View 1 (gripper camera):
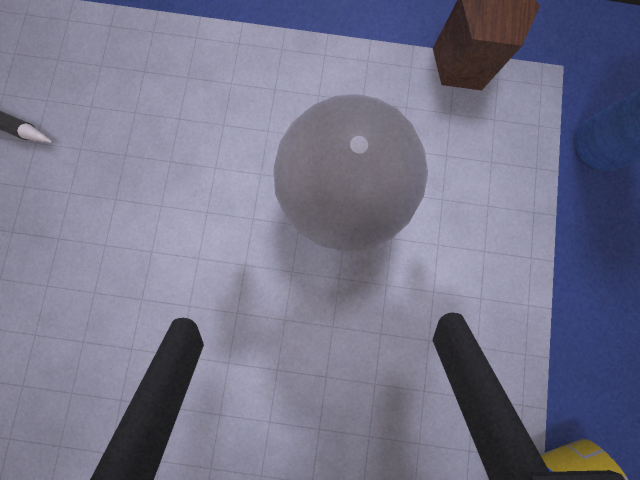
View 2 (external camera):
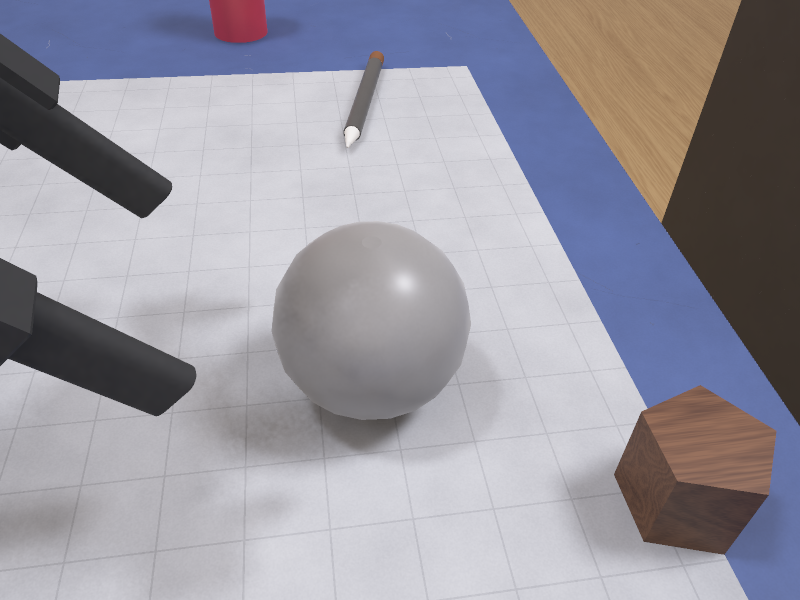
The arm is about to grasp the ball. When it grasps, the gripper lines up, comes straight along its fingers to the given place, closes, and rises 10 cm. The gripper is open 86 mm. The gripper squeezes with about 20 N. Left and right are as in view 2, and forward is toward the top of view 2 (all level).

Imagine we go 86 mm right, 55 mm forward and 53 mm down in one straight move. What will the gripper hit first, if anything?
The ball
